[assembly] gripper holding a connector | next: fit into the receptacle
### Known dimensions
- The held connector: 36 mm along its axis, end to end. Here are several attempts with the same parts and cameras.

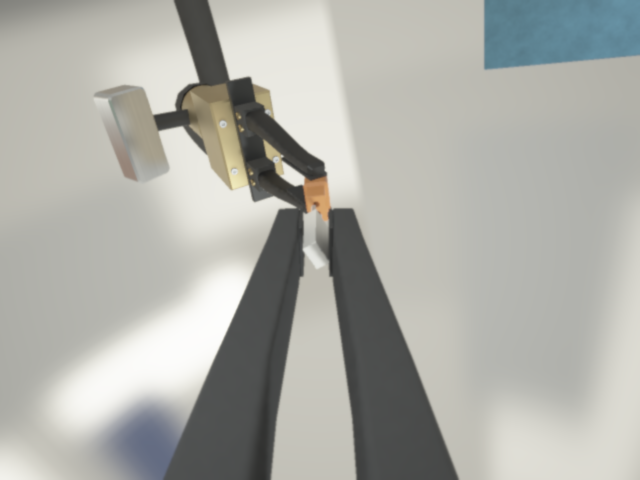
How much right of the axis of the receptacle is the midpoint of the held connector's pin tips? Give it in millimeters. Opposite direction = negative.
-0.1
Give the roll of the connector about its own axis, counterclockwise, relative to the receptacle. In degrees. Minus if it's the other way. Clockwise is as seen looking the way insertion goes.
24
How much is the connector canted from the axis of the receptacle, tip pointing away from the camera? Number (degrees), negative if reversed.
0
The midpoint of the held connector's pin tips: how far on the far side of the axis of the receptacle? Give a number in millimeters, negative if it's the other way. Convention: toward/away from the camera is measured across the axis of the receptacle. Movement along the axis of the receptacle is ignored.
-1.5
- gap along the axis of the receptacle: 4.5 mm

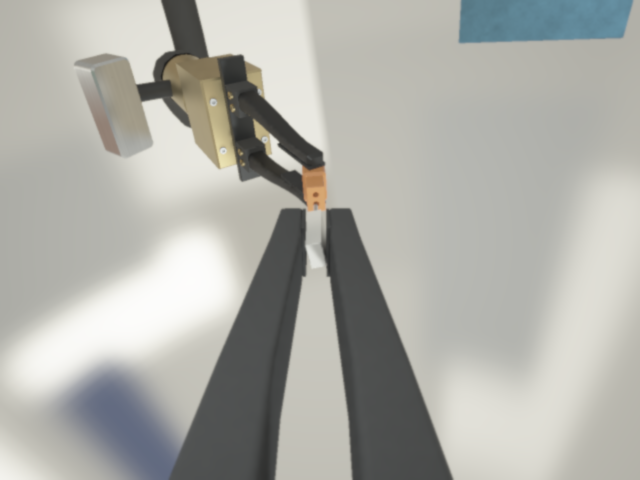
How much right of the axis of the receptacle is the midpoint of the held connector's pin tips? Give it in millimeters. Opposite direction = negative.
-0.1
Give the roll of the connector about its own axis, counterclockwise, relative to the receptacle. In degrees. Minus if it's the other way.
9
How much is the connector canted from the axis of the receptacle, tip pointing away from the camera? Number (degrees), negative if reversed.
5
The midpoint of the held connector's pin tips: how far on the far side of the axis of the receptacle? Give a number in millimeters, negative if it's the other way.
-1.3
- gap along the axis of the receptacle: 12.2 mm

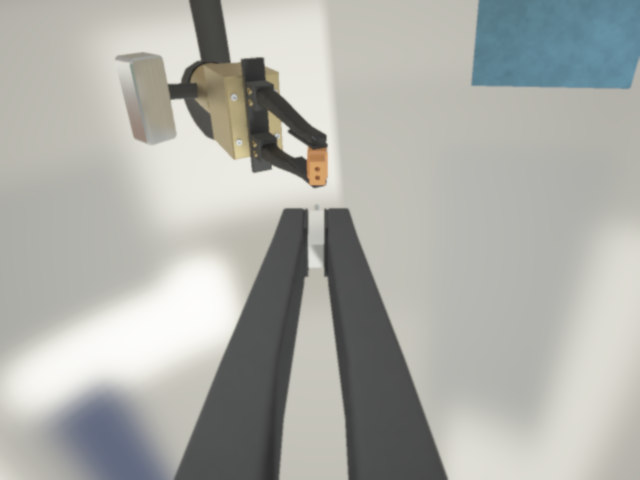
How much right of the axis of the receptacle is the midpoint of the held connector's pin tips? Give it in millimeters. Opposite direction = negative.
0.0
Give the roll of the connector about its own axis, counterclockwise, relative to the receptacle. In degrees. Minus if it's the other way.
0
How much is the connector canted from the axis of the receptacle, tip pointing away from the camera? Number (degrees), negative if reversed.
0
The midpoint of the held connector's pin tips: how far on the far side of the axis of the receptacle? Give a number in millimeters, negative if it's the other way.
0.0
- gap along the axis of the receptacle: 43.2 mm

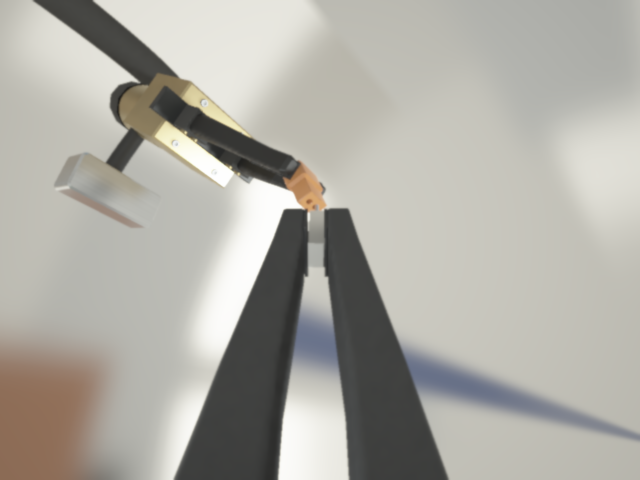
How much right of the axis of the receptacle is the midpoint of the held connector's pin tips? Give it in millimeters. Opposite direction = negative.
0.6
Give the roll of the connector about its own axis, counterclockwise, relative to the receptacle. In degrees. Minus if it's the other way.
-39
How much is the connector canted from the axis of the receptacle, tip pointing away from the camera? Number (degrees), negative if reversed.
20
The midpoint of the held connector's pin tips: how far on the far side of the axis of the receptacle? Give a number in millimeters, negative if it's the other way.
-1.3
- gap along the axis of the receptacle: 6.3 mm

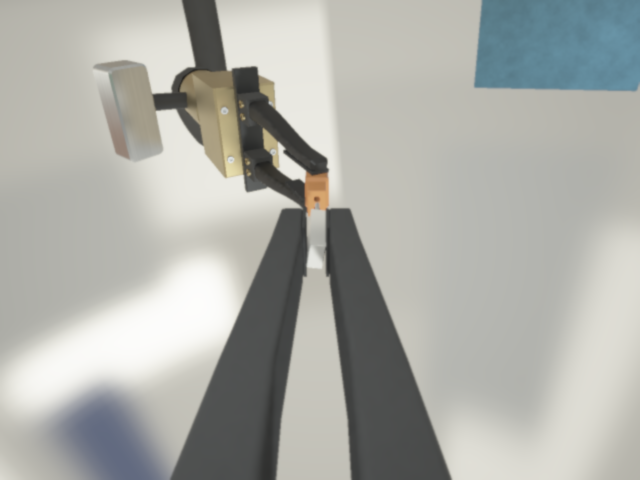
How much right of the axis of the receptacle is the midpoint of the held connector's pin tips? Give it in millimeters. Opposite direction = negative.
-0.1
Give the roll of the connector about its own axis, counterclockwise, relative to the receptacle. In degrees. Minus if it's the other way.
-9
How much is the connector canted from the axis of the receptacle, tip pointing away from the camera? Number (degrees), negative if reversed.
-2
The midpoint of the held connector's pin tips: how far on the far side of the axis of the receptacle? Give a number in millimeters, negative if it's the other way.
-1.3
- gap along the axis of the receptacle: 7.6 mm
